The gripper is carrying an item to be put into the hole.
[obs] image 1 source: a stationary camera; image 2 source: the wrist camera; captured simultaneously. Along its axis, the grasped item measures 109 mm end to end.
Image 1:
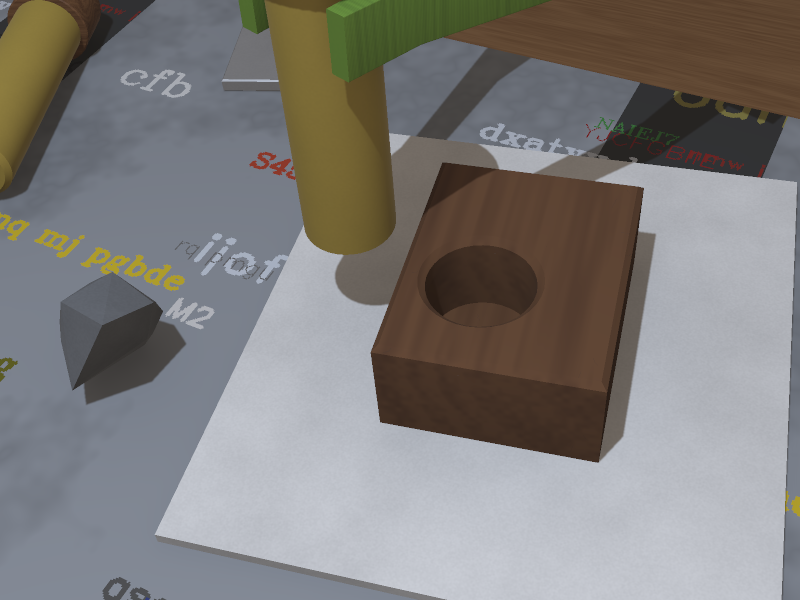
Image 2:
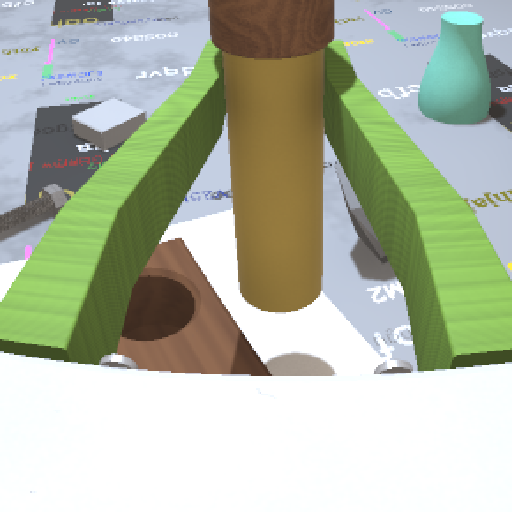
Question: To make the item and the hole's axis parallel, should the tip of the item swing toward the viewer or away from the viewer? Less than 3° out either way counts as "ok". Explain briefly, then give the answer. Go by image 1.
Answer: If it were straight, the item would be seen about 47° from end-on
It's seen about 46° from end-on
Its top leans 47 - 46 = 1° toward the viewer, so its tip points away from the viewer
Answer: ok
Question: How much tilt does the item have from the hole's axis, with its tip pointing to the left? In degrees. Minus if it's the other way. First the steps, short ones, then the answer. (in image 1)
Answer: Tip at (350, 226)
50 mm back along its center line: (332, 88)
If it were straight, that would be at (331, 86)
The difference has a component of 1.4 px to the right
At about 3.85 px/mm, that's 1.4 / 3.85 = 0.4 mm
Its top leans asin(0.4 / 50) = 0° that way
Answer: 0
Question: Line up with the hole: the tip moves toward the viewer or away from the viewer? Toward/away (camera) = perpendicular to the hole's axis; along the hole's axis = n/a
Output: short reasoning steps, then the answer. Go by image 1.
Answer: Image 1: tip at (350, 226), hole at (480, 279)
Image 2: tip at (280, 289), hole at (146, 302)
Let g be the gap along the axis, d the offset away from image 1's camera, and s the offset to the right in image 1
s ≈ -35.8 mm
In image 1 it looks 16.3 mm out along the axis: 0.69 g + 0.72 d + 0.06 s = 16.3
In image 2 it looks -2.7 mm out along the axis: 0.73 g - 0.59 d - 0.34 s = -2.7
Solving: g = 0.2 mm, d = 25.4 mm
Answer: toward
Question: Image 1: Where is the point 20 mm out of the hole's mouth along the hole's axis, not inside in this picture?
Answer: (479, 227)
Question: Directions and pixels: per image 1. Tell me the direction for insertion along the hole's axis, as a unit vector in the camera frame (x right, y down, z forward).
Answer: [0.07, 0.68, 0.73]
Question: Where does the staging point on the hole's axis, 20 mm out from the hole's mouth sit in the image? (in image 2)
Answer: (139, 256)
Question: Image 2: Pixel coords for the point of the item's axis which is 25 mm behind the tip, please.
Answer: (278, 230)
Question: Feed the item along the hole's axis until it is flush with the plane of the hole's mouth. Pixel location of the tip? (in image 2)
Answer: (281, 290)
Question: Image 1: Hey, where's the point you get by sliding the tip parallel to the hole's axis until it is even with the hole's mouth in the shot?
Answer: (350, 227)
